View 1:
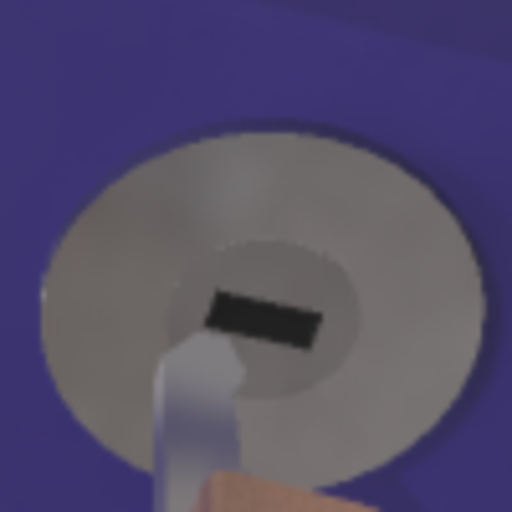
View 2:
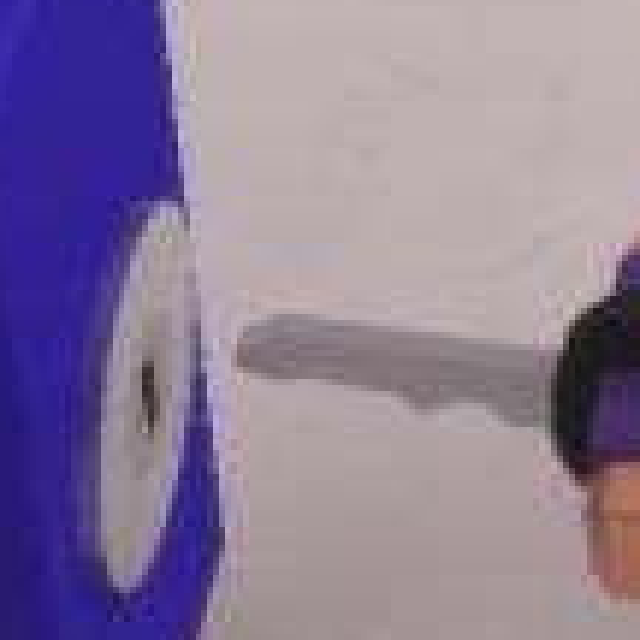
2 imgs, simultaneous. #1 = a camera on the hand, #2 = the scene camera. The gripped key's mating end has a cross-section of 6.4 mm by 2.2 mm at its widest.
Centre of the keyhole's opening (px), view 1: (263, 320)
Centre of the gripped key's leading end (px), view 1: (207, 348)
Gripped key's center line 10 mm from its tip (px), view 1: (212, 457)
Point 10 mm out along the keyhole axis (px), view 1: (267, 417)
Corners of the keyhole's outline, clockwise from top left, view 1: (216, 289), (324, 313), (310, 350), (202, 327)
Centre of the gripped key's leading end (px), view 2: (238, 348)
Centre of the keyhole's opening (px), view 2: (149, 395)
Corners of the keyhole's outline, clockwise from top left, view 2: (149, 346), (158, 412), (148, 443), (139, 377)
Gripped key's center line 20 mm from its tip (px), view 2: (512, 385)
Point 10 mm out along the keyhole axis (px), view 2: (285, 407)
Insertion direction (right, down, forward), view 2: [-1.00, -0.08, 0.03]
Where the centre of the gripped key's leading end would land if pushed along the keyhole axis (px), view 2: (148, 340)
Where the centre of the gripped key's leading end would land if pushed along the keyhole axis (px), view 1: (207, 286)

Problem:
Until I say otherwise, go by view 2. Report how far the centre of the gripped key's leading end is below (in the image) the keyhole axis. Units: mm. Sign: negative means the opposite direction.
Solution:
-3.9

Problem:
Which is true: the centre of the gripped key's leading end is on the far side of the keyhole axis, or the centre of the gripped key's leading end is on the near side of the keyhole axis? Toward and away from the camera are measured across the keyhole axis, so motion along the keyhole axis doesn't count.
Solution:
Near side

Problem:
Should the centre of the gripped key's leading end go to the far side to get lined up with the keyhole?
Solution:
Yes

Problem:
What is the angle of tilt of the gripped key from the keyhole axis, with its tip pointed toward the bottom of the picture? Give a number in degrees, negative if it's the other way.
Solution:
-3

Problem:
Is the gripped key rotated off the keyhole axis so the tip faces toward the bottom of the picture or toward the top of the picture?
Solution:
Up

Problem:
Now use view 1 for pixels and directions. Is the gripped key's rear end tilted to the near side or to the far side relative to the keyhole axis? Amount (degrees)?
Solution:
Far side, 3°
